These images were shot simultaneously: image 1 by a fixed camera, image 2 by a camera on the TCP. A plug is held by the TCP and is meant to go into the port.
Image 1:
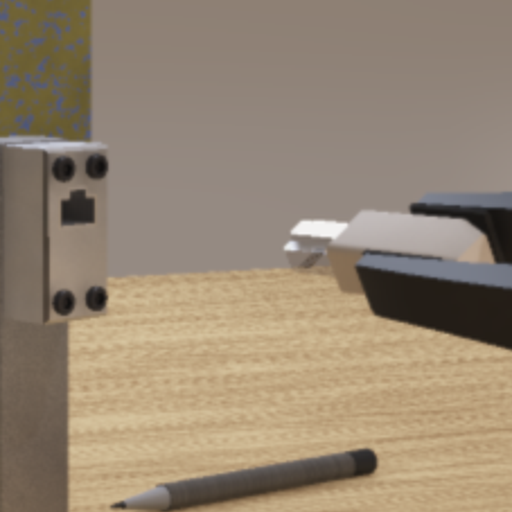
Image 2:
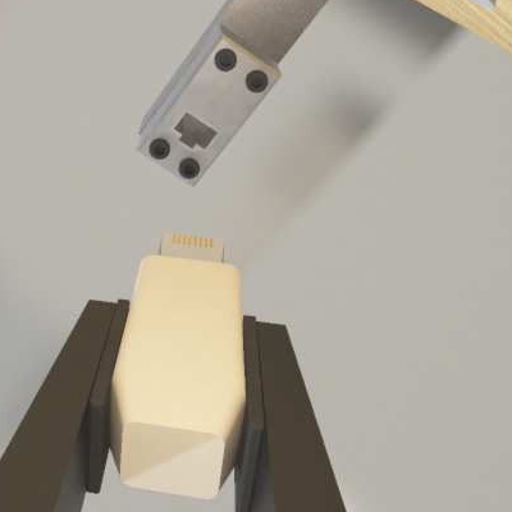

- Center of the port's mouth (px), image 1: (77, 211)
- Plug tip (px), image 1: (302, 246)
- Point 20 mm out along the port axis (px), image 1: (129, 216)
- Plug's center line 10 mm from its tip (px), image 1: (335, 249)
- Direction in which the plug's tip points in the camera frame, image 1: [-0.64, -0.16, 0.75]
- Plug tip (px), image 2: (191, 250)
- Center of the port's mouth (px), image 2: (195, 130)
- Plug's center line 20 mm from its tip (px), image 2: (185, 311)
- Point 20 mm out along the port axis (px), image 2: (194, 154)
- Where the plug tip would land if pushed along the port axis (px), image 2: (197, 120)
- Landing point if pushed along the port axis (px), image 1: (82, 222)
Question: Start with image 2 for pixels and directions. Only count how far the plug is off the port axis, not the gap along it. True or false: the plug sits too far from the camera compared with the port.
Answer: False
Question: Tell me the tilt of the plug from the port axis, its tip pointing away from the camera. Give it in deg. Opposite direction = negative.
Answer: 2
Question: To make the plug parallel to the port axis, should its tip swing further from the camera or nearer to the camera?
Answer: Nearer
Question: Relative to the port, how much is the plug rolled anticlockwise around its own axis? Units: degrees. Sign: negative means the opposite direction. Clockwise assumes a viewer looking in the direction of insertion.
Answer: 30
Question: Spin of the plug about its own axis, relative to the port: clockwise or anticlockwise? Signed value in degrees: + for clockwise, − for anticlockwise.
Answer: -30
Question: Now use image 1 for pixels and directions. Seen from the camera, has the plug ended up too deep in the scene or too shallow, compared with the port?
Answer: Too deep
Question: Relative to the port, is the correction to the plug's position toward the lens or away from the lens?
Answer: Toward the lens
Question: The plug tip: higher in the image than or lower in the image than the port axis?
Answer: Lower
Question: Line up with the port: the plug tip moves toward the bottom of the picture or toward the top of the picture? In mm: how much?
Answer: Up, 2.7 mm
